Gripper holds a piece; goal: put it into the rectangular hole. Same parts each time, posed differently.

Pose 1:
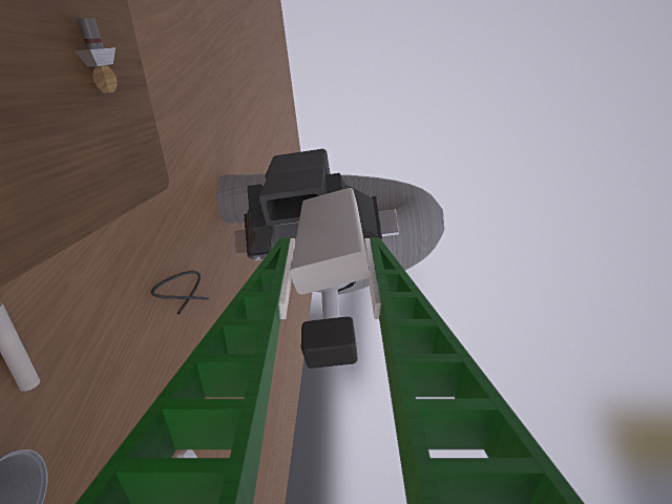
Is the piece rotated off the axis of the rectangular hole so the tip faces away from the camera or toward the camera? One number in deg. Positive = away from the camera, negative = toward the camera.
+3

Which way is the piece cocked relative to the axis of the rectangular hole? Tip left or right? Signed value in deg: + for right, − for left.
0

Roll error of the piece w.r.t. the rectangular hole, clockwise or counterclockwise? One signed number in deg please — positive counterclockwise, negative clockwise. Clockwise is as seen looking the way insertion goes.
+8

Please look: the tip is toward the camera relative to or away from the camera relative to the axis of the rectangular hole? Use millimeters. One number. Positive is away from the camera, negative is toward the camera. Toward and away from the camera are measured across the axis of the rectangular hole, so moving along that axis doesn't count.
-4.5

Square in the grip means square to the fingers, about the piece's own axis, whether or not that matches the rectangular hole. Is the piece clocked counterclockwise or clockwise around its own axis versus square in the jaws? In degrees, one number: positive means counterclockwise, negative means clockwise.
+16
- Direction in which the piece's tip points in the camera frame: [0.00, -0.46, 0.89]

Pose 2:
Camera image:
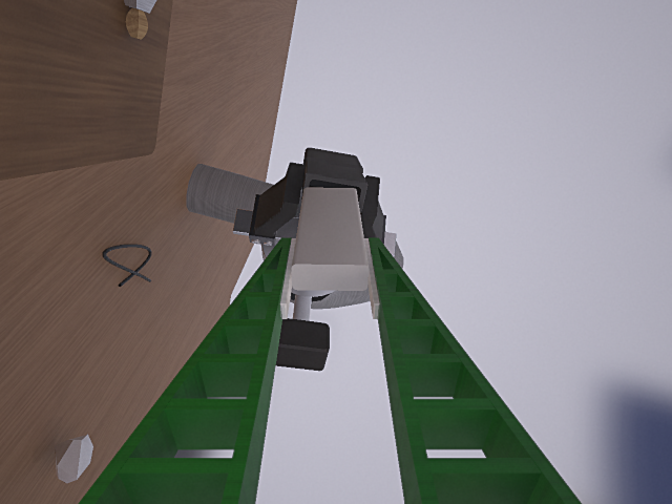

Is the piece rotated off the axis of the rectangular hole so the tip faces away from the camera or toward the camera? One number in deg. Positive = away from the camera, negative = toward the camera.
-5

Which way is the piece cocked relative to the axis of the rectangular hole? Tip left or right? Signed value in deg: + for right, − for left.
+3

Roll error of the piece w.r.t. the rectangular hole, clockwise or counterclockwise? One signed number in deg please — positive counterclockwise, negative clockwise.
+10

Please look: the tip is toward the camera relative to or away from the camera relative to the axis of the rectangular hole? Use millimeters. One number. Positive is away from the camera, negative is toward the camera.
-0.9

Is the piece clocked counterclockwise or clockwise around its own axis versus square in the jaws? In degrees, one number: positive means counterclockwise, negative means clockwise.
-1
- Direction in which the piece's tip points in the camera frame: [0.00, -0.52, 0.86]

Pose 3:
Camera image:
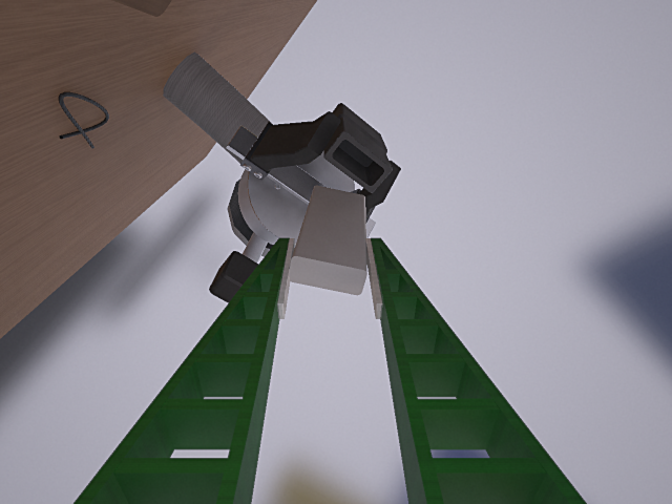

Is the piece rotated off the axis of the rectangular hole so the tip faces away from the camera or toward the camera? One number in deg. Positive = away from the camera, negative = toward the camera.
+2

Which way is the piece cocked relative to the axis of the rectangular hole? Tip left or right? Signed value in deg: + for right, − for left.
+4

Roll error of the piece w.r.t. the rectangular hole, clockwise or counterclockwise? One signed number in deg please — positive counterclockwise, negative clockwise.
+26

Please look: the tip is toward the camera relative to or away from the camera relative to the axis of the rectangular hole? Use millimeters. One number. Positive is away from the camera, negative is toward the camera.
+12.7

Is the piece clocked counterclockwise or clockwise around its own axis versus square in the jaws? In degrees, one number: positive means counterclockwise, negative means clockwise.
-11
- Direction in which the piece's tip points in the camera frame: [0.07, -0.49, 0.87]

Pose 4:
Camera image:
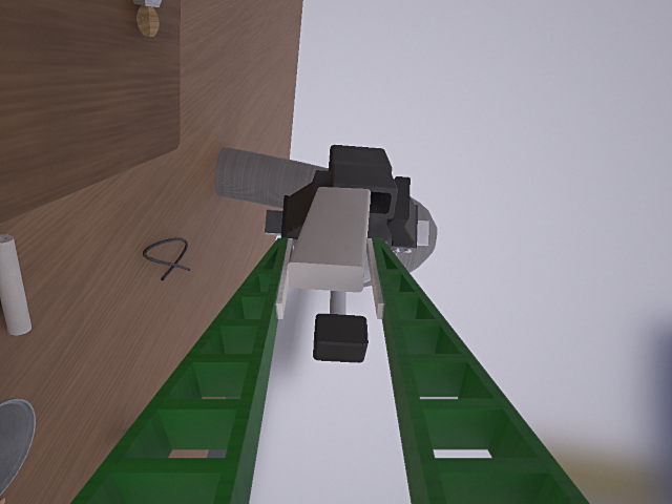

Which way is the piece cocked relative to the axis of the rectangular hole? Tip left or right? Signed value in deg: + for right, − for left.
+7

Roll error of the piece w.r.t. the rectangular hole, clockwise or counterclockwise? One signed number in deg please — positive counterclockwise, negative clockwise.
+4

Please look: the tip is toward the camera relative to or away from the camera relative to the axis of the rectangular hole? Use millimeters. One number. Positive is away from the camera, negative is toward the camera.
-4.7

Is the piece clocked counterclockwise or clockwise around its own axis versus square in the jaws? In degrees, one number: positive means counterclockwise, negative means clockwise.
0
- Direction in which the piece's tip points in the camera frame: [0.12, -0.51, 0.85]
